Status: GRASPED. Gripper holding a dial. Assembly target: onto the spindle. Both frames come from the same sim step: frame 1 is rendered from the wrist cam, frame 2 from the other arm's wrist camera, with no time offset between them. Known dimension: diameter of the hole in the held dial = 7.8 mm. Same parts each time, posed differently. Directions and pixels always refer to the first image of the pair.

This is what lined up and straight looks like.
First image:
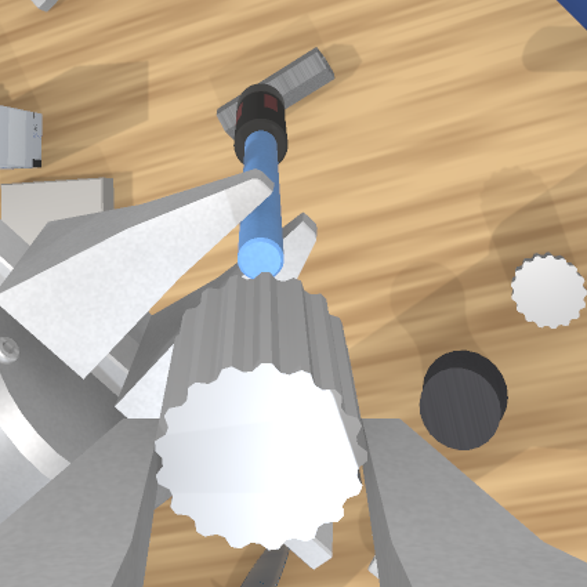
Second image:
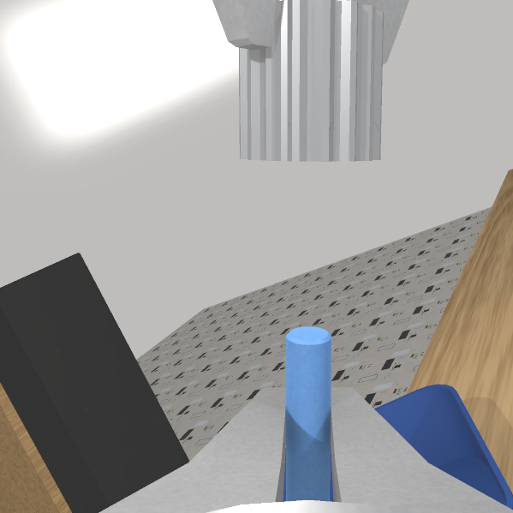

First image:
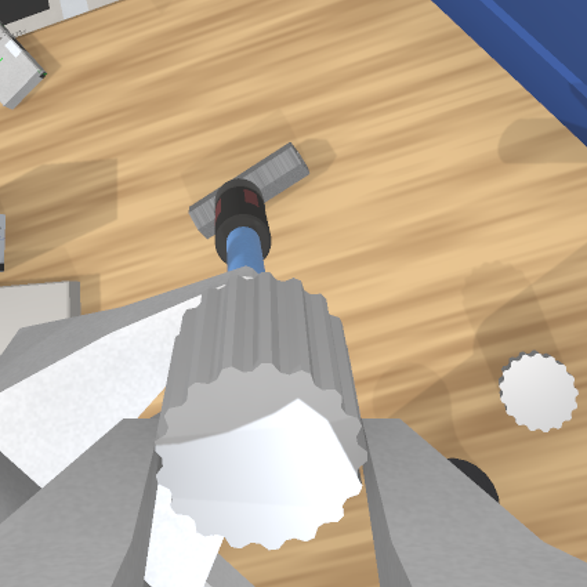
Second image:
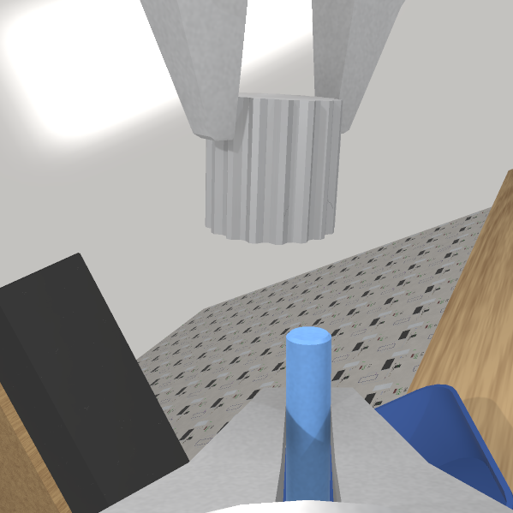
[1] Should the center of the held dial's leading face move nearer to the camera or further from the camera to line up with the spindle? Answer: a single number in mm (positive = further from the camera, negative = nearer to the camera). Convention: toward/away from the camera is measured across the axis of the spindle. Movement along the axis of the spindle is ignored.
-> 9.3

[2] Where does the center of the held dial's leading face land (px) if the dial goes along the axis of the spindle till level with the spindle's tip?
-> (255, 305)

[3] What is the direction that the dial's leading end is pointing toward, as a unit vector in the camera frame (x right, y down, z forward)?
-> [0.00, -0.24, 0.97]

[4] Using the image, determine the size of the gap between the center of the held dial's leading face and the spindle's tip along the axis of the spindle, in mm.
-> 17.1

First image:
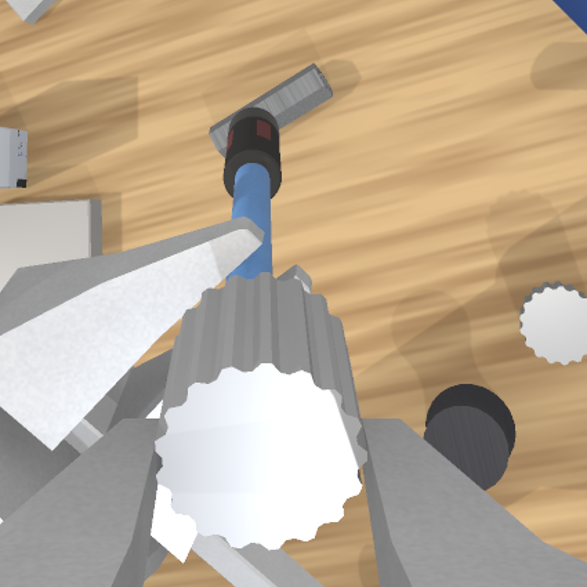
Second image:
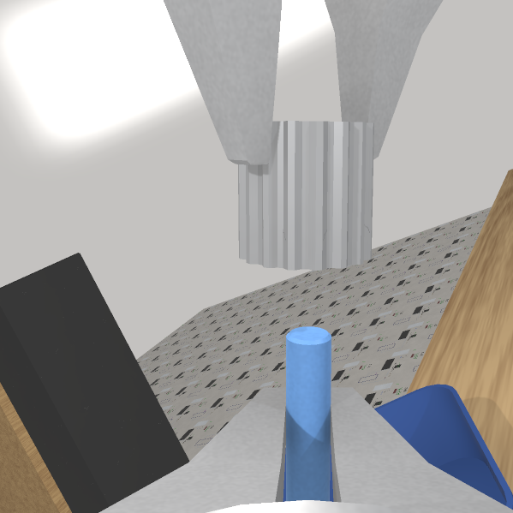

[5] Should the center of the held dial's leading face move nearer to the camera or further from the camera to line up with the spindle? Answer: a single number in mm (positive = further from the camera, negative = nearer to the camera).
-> 2.8

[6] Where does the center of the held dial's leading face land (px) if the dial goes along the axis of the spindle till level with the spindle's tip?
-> (260, 307)

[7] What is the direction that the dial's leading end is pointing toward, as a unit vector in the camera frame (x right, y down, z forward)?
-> [0.00, -0.24, 0.97]

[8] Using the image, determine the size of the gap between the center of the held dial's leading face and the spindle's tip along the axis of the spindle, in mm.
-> 12.5

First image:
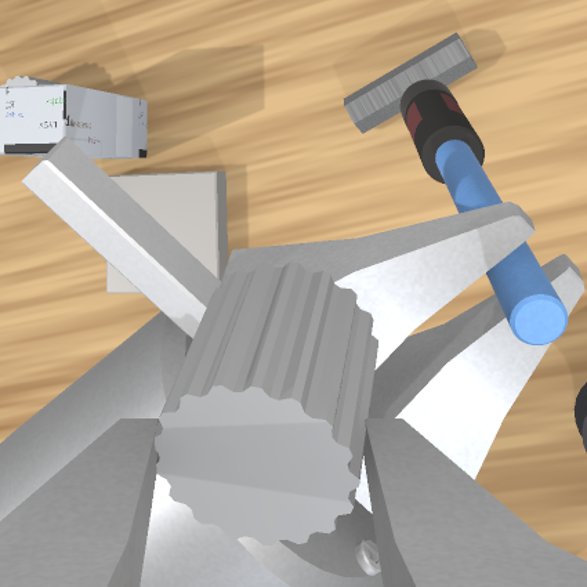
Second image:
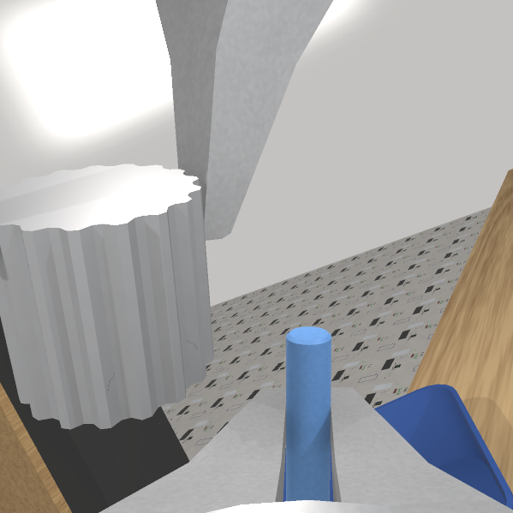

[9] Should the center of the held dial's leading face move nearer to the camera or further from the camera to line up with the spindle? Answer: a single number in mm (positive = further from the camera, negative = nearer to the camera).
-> 8.7

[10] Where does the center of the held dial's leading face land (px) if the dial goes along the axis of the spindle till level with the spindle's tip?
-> (290, 316)

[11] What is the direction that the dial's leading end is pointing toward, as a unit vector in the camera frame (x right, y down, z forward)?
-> [0.21, -0.41, 0.89]

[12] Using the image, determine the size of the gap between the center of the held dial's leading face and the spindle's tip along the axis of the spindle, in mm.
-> 4.7
